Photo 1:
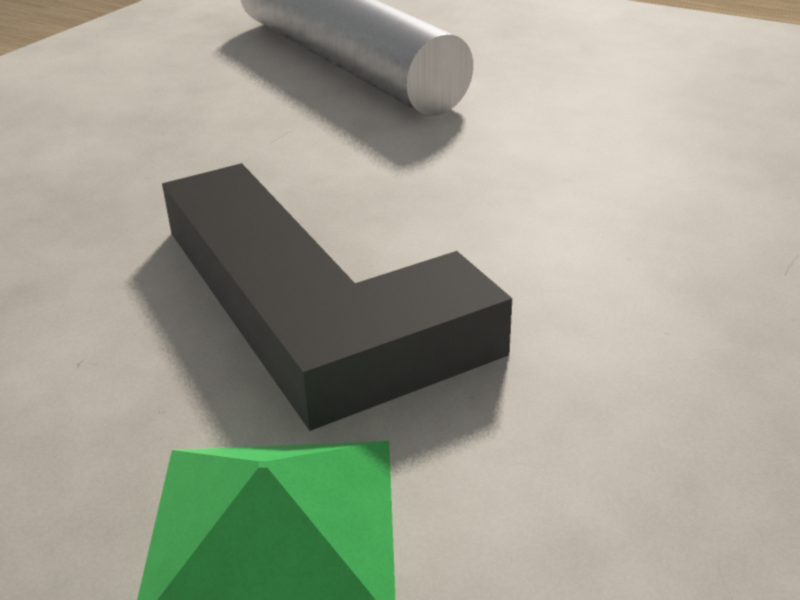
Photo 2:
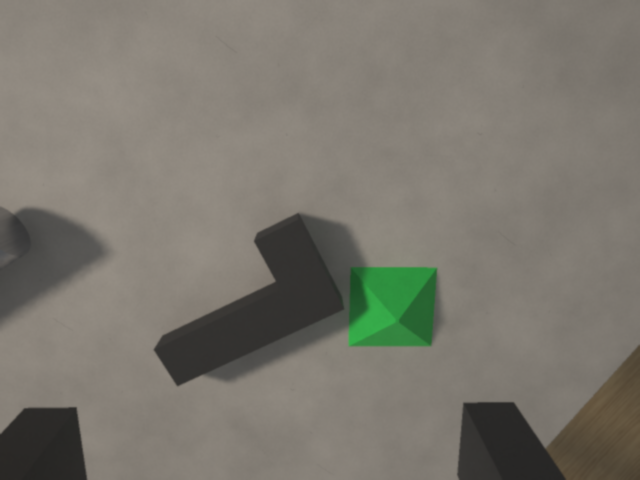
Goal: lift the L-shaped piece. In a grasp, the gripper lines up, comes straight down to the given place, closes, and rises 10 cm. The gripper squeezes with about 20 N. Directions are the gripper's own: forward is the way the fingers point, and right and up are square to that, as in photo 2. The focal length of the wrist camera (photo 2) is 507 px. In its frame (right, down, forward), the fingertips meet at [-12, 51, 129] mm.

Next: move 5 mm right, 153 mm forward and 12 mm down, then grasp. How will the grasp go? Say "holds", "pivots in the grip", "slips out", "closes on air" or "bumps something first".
closes on air

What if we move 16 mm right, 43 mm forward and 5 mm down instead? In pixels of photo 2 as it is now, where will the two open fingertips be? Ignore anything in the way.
[189, 371] and [469, 368]

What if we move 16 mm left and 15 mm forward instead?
[51, 409] and [388, 404]

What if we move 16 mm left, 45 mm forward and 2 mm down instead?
[93, 359] and [373, 356]

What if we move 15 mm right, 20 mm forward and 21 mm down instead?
[172, 456] and [485, 452]

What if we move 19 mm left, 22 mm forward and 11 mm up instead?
[45, 361] and [373, 357]
